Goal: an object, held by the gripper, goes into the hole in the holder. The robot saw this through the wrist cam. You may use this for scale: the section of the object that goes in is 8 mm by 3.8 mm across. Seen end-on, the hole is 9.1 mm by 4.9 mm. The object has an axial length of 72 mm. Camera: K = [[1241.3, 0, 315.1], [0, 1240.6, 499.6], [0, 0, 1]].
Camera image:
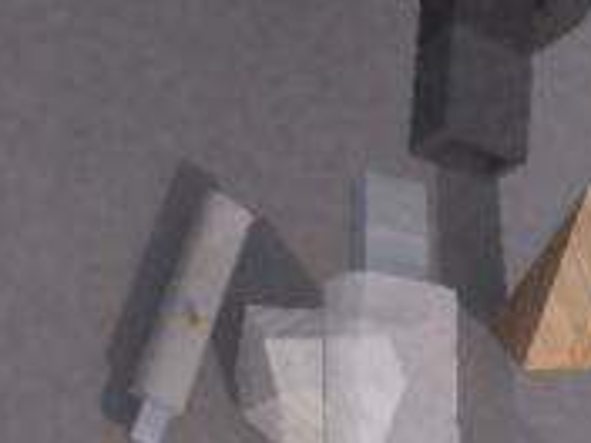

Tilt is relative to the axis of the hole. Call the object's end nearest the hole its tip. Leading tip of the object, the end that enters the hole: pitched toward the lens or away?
Toward the lens
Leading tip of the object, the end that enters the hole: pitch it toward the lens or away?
Away
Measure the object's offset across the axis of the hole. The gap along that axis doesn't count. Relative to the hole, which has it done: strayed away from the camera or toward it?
toward
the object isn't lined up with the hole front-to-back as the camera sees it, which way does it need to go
back, away from the camera
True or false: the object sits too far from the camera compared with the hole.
False
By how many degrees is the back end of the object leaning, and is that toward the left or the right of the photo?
5°, toward the right.
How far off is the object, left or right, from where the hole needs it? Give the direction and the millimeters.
9 mm left
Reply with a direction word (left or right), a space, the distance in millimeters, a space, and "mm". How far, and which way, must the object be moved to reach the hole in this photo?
right 9 mm
